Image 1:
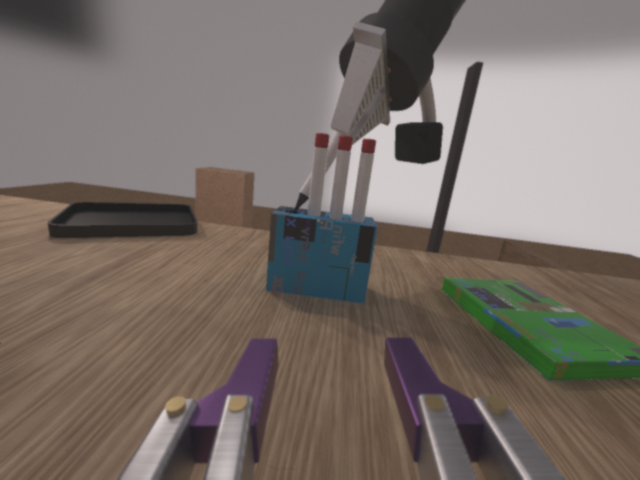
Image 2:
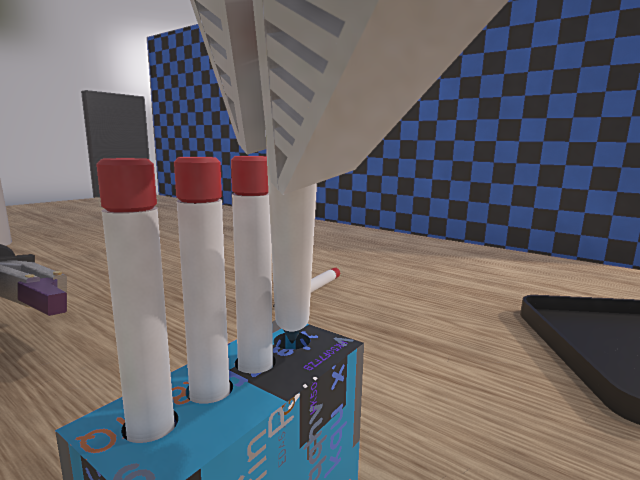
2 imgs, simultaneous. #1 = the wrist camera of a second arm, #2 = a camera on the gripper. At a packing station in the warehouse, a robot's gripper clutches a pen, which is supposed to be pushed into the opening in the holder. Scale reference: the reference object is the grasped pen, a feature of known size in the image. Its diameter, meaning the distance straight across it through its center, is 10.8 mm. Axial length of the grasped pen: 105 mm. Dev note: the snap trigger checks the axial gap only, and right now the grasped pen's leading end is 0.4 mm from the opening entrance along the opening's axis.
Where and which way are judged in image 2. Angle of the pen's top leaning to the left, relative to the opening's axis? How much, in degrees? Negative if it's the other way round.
0
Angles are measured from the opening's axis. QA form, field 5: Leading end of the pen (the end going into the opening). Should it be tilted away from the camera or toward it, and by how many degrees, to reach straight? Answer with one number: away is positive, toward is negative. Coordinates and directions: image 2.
-32°
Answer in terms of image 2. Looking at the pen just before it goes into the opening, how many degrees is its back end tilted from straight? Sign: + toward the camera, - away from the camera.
+32°
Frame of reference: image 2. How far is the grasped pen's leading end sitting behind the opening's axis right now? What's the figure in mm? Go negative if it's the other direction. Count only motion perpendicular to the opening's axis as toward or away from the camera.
-2.1
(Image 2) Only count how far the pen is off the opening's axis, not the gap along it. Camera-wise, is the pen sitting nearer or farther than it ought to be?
nearer
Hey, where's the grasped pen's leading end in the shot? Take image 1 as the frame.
(294, 211)
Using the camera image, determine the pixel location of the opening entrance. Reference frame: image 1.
(292, 212)
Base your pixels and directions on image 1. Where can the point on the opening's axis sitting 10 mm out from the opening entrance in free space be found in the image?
(293, 200)
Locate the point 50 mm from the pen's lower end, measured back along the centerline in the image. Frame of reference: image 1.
(325, 161)
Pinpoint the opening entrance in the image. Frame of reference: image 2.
(292, 340)
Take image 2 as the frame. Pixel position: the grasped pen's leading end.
(292, 342)
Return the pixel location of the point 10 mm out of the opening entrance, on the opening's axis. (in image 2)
(292, 314)
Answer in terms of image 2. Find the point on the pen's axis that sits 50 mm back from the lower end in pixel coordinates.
(292, 241)
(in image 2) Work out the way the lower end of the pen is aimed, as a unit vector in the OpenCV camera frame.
[-0.05, 0.70, 0.71]
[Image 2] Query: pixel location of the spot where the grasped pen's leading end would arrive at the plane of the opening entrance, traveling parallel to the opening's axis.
(292, 343)
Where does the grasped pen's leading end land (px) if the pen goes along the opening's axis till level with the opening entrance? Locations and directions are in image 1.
(294, 212)
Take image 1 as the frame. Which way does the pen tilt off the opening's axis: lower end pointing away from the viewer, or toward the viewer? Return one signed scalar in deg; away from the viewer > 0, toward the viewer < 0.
-18
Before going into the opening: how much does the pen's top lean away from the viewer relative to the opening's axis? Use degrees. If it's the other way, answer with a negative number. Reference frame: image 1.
18
